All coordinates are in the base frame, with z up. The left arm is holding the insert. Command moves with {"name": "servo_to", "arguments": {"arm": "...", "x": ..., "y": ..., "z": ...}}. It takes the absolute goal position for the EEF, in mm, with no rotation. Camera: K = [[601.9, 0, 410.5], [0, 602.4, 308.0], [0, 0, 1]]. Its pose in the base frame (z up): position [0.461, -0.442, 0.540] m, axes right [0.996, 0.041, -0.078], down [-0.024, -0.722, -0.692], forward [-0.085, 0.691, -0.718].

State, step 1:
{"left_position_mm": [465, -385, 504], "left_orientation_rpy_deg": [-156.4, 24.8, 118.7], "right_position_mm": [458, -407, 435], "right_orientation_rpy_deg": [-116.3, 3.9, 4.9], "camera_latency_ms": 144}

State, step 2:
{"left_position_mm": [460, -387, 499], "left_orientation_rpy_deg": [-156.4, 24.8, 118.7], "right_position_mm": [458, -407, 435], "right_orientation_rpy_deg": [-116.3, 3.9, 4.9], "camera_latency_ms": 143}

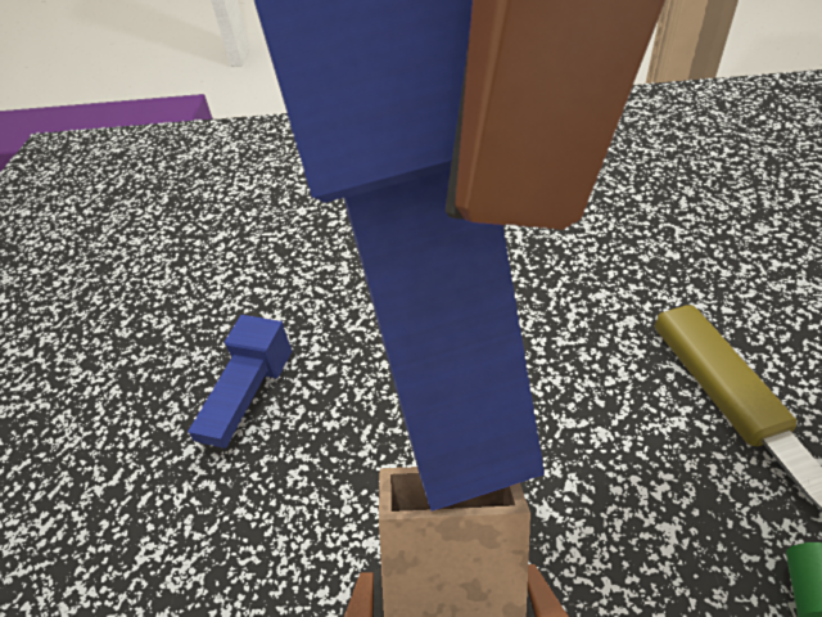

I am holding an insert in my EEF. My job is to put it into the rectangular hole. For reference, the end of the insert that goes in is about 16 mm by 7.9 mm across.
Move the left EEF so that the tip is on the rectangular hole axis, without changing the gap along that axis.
{"name": "servo_to", "arguments": {"arm": "left", "x": 456, "y": -387, "z": 499}}
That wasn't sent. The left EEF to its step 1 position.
{"name": "servo_to", "arguments": {"arm": "left", "x": 465, "y": -385, "z": 504}}
